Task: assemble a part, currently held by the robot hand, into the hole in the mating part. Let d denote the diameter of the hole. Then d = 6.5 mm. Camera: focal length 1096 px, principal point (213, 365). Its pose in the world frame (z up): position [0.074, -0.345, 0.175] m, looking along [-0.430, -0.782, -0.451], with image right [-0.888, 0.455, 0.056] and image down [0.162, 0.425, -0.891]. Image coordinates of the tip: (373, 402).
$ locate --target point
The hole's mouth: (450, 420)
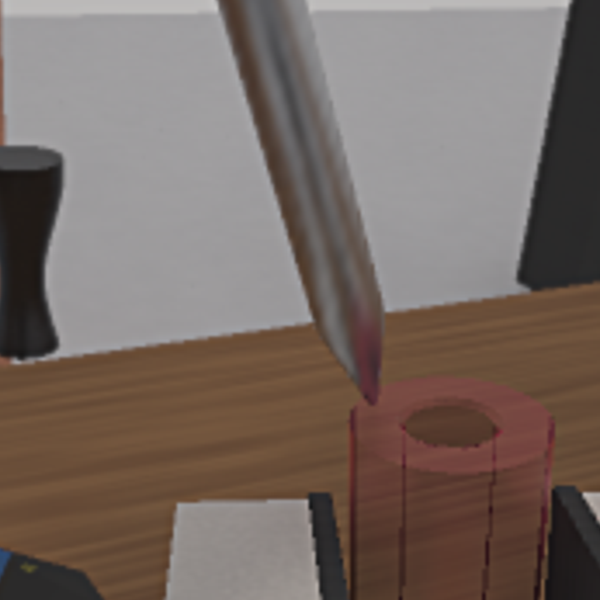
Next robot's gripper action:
Swing the part's back end 12° right and 12° away from the camera, pivoting on its tip. Shift the part 6 mm right and 2 mm toward the camera. Then guide it straight in.
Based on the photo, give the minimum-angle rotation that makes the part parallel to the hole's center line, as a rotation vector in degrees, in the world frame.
[2, -17, -1]
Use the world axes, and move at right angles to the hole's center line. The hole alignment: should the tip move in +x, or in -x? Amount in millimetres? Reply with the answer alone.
-x, 3 mm
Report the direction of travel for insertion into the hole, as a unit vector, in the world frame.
[-0.08, 0.07, -0.99]
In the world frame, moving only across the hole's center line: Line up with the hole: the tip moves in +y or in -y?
+y
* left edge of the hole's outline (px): (404, 419)
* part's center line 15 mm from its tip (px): (325, 229)
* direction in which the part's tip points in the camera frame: [0.29, 0.78, 0.55]
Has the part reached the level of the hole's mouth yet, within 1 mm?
yes
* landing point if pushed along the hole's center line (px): (373, 405)
